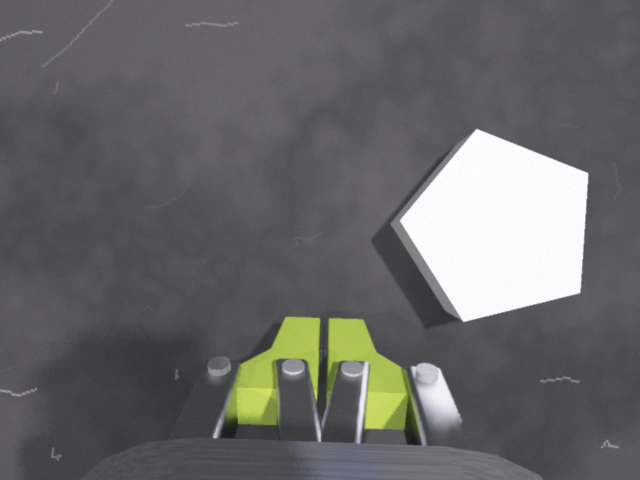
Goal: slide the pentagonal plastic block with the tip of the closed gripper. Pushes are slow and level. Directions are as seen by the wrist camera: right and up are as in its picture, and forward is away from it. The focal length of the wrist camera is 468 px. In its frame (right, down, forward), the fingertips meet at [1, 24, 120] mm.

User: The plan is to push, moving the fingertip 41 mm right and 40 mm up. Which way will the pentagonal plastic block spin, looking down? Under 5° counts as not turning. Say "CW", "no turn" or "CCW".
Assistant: CW

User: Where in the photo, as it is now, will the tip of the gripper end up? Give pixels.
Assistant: [485, 177]
